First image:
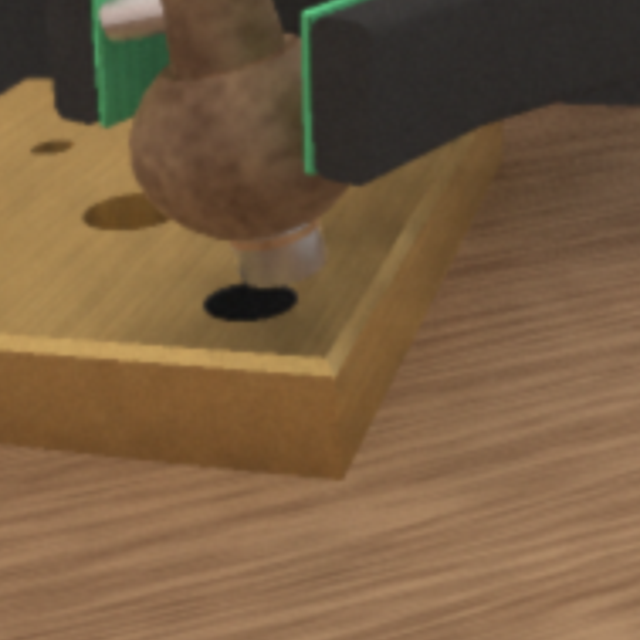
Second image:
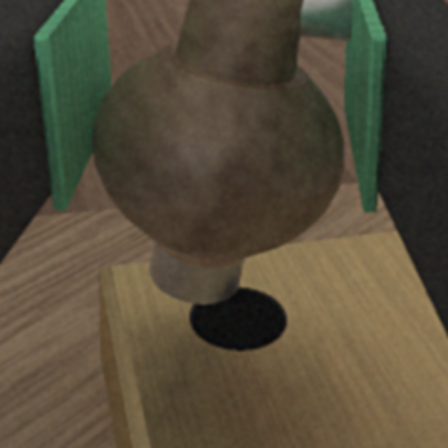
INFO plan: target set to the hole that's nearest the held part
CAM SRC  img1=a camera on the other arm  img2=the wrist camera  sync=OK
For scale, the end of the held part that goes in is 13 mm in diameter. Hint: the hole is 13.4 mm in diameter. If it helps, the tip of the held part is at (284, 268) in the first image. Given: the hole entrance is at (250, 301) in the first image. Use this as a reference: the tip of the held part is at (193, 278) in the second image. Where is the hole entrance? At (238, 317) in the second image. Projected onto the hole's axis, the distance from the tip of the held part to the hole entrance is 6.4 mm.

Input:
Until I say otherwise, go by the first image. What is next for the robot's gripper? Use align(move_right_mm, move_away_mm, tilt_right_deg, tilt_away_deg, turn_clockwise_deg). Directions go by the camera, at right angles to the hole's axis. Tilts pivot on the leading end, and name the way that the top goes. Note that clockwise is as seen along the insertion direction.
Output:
align(-5.3, 3.8, 9, -1, 0)

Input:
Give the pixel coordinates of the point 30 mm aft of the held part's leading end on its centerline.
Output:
(232, 70)

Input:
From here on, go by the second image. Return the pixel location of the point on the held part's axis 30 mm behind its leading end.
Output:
(232, 78)

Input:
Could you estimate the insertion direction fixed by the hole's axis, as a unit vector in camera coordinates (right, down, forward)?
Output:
[-0.05, 0.93, 0.36]

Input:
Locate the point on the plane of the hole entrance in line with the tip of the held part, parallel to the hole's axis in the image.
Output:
(192, 315)

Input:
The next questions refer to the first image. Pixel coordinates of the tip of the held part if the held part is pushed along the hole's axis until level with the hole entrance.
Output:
(287, 308)

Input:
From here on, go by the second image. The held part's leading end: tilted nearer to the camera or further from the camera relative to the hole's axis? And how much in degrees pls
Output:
nearer, 4.8 degrees

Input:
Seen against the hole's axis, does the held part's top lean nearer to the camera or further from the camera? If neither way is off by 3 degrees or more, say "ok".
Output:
further
